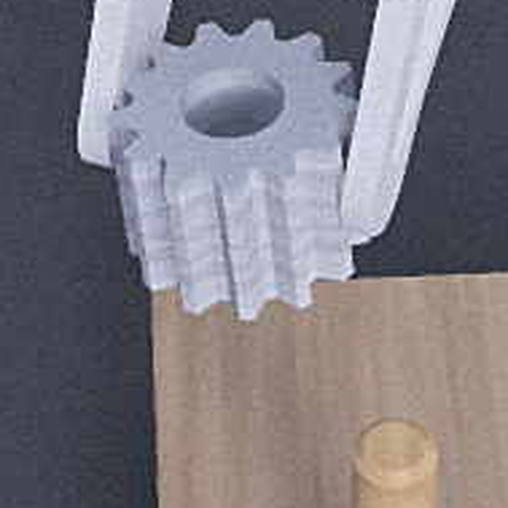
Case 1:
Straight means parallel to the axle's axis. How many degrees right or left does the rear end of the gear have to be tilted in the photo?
4.9° right.
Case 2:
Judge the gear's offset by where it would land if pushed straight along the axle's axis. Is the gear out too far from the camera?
Yes
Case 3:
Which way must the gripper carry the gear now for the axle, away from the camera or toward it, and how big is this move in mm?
Toward the camera, 27.6 mm.
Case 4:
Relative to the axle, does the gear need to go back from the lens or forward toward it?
Forward toward the lens, 27.6 mm.
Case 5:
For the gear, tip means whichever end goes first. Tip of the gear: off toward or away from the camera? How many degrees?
Toward, 4.7°
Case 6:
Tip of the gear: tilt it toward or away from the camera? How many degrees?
Away, 4.7°
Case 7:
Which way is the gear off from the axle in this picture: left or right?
left
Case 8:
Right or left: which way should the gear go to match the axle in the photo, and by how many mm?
Right, 15.8 mm
